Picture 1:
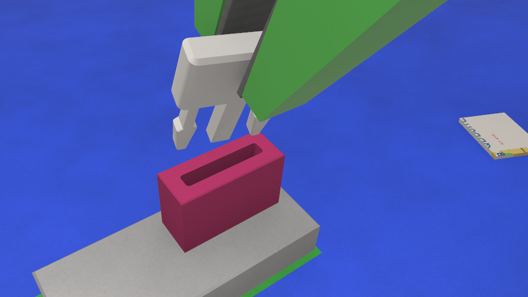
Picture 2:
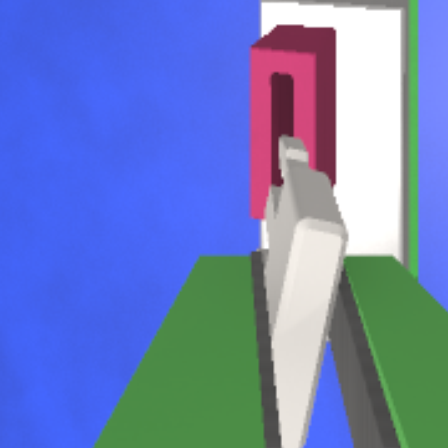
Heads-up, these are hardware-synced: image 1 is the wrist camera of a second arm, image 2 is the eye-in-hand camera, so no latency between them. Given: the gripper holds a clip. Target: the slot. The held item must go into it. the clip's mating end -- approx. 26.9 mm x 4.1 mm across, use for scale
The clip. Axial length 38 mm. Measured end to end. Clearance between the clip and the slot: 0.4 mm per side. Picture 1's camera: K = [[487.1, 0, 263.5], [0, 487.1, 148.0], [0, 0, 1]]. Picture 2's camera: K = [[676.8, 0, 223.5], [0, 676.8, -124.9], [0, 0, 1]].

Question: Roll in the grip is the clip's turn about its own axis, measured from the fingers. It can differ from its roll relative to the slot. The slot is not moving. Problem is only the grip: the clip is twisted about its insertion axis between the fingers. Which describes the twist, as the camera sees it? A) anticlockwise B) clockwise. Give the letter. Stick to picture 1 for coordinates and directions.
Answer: B
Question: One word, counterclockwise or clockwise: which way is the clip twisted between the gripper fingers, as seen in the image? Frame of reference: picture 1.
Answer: clockwise
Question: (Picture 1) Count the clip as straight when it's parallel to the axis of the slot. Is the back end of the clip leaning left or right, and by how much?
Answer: Right, 12°
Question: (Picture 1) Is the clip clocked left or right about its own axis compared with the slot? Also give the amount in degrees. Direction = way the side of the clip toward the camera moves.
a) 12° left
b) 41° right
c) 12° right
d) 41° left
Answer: a
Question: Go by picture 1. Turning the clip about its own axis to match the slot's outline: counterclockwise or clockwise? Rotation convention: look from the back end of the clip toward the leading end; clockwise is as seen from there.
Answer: counterclockwise
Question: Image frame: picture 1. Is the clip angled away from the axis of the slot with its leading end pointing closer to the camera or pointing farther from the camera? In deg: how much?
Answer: farther, 17°
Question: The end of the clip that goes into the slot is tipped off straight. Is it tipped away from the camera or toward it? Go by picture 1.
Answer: away
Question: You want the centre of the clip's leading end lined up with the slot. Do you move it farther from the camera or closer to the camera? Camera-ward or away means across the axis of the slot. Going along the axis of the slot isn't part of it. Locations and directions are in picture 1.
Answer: farther
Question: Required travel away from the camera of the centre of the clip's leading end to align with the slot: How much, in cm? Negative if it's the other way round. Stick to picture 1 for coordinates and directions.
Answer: 0.59
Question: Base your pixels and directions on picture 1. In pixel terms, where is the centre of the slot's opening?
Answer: [223, 163]
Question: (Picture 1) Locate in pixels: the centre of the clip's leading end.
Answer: [217, 135]
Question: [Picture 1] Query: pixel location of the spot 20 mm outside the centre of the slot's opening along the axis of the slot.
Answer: [224, 112]
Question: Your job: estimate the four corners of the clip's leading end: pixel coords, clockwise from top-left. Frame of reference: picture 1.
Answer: [172, 136], [254, 122], [259, 134], [176, 150]
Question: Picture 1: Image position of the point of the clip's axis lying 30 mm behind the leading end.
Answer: [246, 66]
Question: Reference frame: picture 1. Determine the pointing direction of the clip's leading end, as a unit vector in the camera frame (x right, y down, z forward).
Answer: [-0.29, 0.49, 0.82]
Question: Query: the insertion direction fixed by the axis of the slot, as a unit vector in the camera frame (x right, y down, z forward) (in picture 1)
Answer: [-0.07, 0.73, 0.68]
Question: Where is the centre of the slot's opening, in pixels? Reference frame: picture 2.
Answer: [281, 138]
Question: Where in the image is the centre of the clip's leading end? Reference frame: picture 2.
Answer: [278, 200]
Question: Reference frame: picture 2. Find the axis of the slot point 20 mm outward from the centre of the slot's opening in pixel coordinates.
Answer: [252, 179]
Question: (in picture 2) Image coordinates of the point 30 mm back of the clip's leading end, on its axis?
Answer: [294, 300]
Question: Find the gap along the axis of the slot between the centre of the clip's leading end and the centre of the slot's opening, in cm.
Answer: 1.66 cm
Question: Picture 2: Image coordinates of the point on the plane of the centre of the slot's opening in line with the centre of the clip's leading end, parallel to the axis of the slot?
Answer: [299, 163]
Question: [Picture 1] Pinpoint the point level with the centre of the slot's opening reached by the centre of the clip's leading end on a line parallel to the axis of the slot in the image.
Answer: [216, 177]
